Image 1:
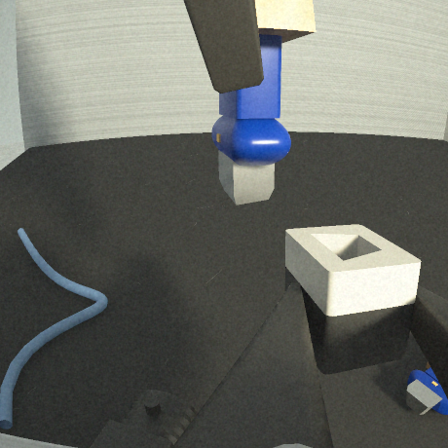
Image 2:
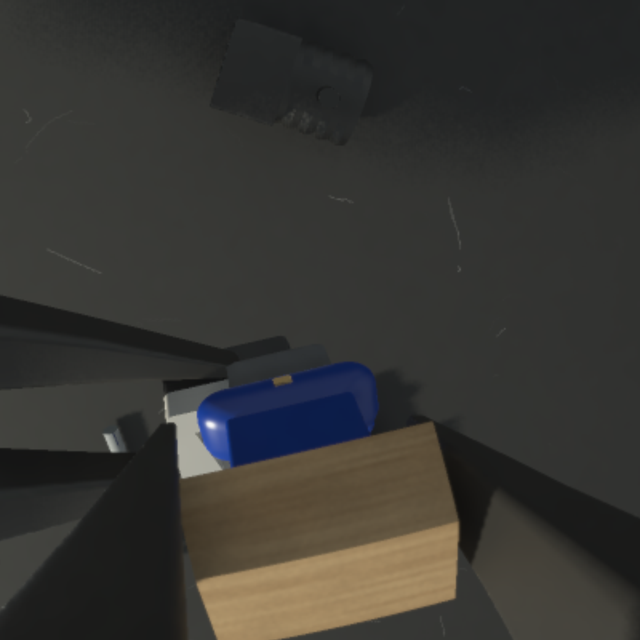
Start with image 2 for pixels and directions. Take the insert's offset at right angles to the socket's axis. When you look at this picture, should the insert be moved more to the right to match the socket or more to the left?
left

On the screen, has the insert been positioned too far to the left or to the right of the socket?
It has been positioned too far to the right.

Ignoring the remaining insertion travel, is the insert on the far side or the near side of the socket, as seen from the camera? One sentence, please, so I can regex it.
It is on the near side.

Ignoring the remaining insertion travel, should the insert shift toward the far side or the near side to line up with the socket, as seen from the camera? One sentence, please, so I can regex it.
It should shift toward the far side.

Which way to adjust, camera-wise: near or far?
Far.

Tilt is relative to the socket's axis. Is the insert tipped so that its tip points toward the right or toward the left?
Its tip points toward the right.

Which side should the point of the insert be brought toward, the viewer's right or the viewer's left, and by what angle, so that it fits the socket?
The viewer's left, 3°

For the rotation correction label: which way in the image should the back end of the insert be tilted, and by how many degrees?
Right, 3°

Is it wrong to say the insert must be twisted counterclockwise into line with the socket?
Yes

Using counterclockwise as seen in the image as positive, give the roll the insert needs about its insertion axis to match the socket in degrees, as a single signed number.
-2
